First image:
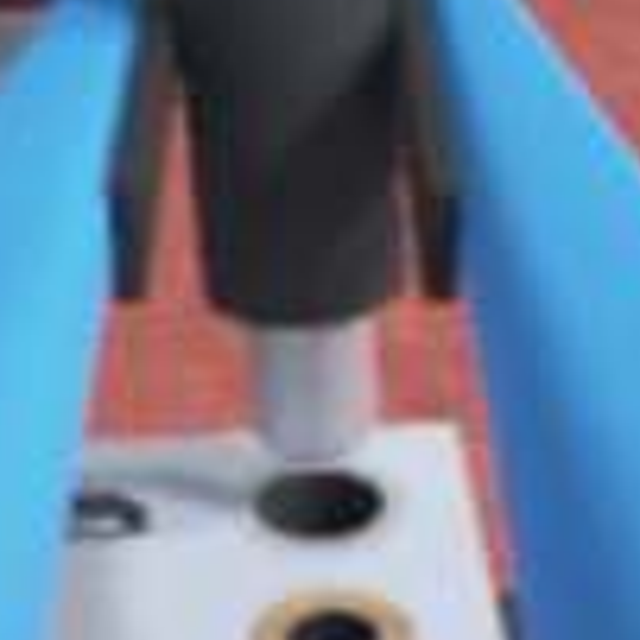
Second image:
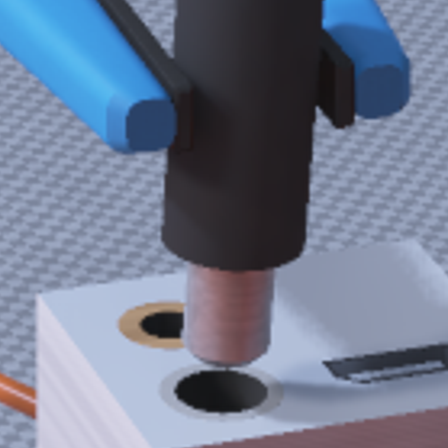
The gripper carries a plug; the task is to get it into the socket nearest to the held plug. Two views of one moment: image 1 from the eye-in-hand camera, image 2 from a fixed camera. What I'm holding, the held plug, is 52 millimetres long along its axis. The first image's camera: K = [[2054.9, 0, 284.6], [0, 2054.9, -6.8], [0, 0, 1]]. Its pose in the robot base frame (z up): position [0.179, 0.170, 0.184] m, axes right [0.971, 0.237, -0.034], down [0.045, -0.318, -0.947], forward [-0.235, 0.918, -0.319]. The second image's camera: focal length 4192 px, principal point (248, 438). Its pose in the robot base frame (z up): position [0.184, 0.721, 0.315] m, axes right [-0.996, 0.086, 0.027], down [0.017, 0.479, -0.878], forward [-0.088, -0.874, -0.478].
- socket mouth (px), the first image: (319, 504)
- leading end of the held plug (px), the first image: (317, 439)
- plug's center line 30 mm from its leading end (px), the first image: (288, 86)
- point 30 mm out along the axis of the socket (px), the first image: (308, 153)
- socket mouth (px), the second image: (221, 391)
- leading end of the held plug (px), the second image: (225, 354)
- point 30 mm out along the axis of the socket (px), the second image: (227, 148)
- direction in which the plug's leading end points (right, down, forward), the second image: [-0.07, 0.89, 0.46]
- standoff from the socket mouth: 5.2 mm
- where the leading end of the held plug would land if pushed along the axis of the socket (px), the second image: (224, 395)
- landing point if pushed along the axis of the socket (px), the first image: (319, 497)
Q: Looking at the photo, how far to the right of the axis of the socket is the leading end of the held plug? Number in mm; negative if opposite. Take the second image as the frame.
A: 0.3
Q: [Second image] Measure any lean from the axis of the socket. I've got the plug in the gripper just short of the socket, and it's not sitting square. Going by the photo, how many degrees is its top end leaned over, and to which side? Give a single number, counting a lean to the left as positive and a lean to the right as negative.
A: -2.2°
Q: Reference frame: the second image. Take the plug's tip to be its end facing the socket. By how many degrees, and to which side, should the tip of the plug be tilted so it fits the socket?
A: 2.2° to the right
